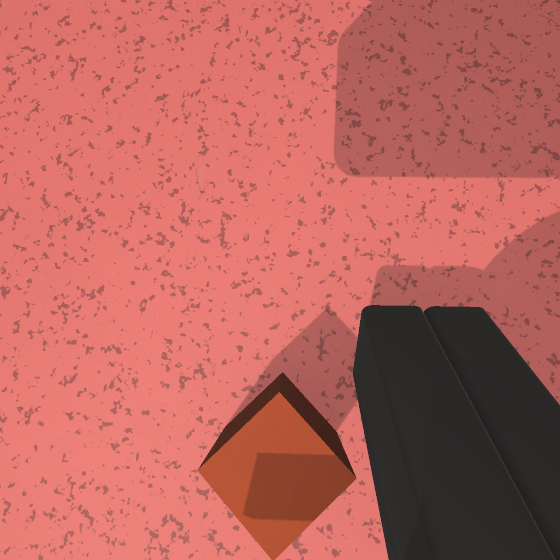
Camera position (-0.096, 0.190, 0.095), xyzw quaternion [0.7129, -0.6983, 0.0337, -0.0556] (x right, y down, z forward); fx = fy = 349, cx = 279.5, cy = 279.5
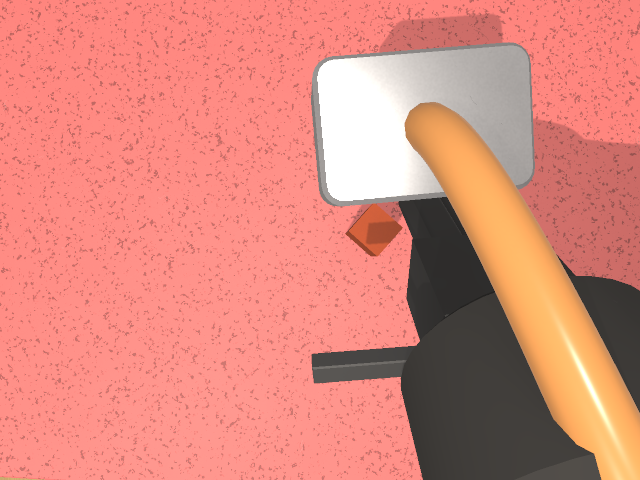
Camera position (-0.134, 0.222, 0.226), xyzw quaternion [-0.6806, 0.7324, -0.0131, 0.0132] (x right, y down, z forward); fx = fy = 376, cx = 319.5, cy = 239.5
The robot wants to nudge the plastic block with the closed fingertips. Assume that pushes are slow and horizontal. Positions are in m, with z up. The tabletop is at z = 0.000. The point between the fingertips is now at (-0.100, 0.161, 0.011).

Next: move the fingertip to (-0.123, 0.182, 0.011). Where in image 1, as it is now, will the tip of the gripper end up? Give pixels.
(324, 446)

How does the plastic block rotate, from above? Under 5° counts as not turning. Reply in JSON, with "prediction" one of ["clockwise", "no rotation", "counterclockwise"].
{"prediction": "clockwise"}

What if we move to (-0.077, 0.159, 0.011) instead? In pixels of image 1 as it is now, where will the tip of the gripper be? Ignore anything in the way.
(421, 248)

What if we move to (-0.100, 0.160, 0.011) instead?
(416, 343)

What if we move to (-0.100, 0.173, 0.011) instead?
(364, 342)
